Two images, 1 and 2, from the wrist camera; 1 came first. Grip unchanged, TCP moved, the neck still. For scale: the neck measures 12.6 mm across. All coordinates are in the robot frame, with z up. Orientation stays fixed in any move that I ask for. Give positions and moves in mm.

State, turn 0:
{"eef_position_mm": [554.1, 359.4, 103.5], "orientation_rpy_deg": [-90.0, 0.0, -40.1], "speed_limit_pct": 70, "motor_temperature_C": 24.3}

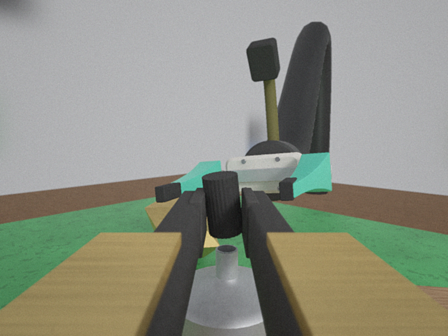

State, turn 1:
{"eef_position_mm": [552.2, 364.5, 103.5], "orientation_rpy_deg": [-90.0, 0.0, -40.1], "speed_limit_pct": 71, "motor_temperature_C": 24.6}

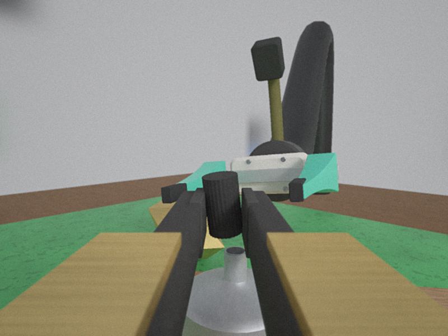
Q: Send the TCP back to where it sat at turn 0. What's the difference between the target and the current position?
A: [1.9, -5.1, 0.0]
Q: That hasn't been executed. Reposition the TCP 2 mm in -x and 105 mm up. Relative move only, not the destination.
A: [-2.0, 0.0, 105.0]
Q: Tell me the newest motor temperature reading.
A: 24.6 C
